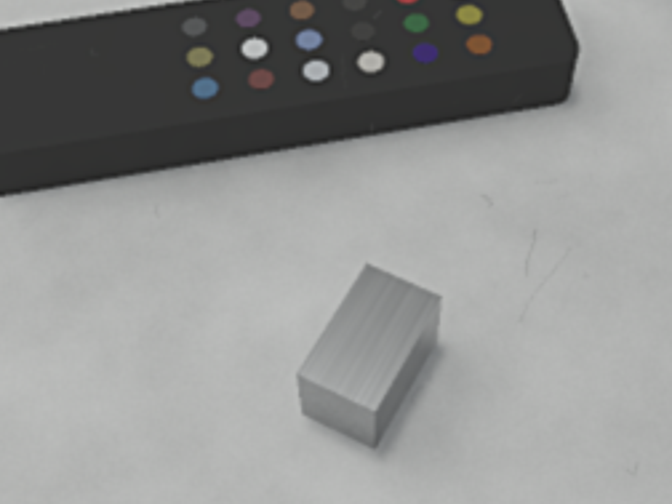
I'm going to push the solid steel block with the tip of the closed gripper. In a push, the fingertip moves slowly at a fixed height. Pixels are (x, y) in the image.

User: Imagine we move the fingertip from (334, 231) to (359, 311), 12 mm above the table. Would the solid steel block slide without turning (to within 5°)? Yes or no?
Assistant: No
